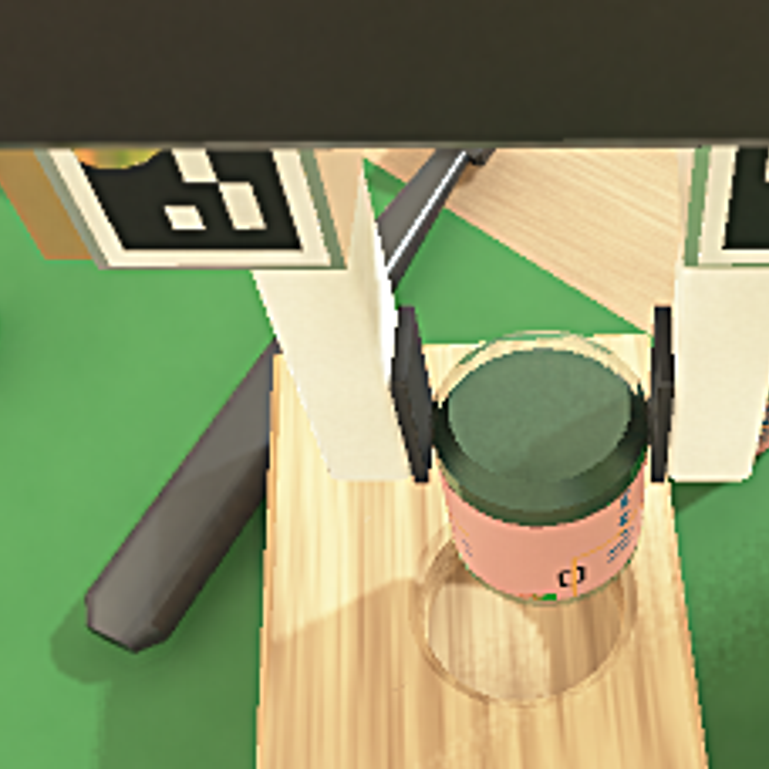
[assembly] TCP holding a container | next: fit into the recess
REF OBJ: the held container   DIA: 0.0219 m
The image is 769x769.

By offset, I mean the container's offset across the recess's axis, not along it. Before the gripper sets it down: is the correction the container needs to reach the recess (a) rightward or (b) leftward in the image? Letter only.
b
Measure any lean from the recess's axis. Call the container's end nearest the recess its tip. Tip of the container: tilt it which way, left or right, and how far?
1.6° to the left
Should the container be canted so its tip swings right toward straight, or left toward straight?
Left
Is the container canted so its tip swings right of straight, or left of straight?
Right
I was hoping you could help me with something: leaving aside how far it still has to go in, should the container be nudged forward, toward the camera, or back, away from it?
forward
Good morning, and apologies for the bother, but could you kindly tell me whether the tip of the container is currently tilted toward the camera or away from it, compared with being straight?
Toward
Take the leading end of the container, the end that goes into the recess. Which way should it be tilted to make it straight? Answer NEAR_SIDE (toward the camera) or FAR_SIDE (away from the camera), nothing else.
FAR_SIDE
